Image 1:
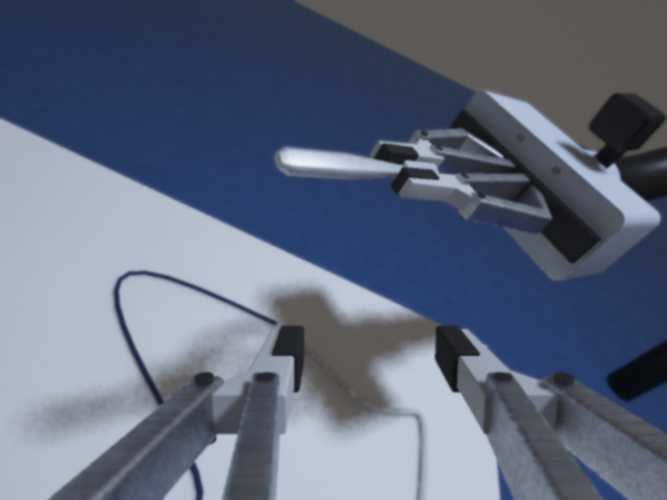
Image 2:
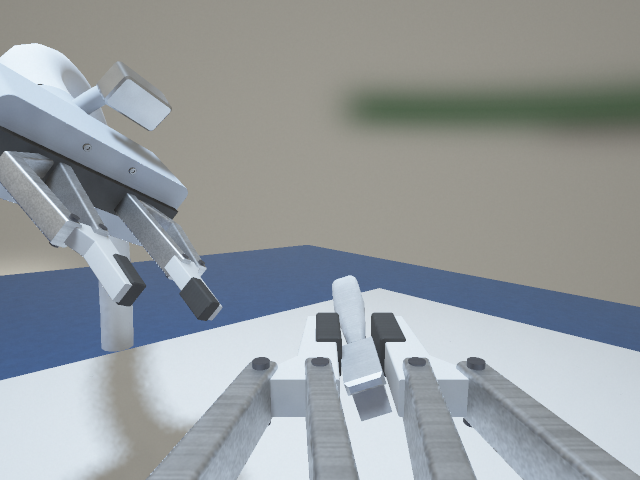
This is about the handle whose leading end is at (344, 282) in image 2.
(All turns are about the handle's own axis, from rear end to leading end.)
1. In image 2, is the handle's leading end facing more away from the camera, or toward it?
away
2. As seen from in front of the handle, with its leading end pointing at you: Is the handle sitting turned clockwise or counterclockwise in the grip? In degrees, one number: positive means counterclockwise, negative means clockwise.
-18.8
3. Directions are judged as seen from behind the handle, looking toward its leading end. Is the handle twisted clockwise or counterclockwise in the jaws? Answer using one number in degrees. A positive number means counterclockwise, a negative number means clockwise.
18.8
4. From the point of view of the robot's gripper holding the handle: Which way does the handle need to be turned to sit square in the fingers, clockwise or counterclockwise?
clockwise
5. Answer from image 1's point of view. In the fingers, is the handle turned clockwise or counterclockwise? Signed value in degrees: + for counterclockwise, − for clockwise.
-18.8
